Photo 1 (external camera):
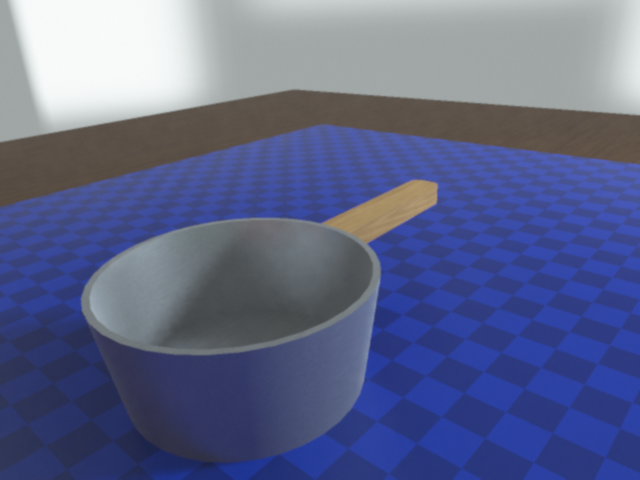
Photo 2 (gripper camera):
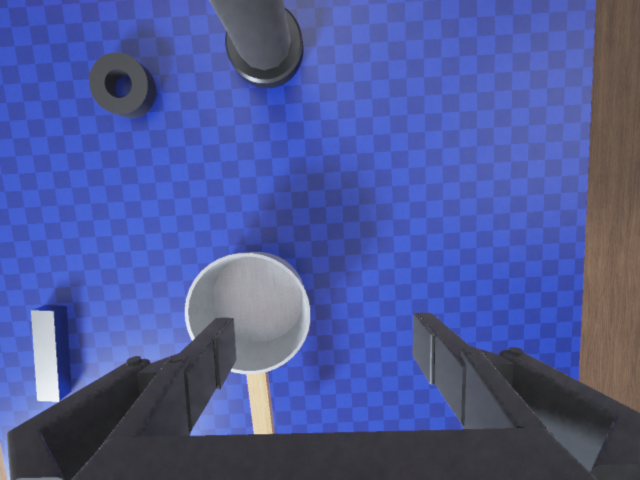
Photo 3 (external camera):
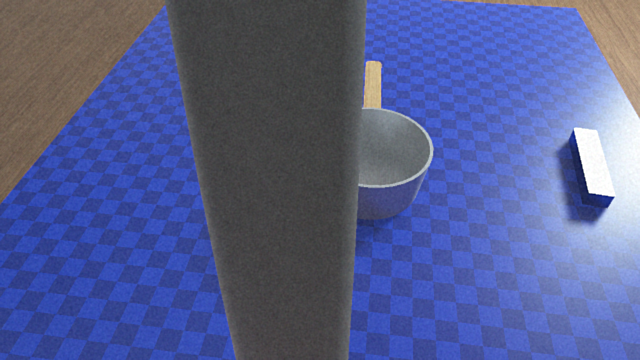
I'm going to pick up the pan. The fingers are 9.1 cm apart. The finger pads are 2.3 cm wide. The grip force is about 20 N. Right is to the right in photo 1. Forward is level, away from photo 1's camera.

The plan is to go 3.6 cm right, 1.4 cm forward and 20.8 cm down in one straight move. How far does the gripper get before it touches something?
All the way
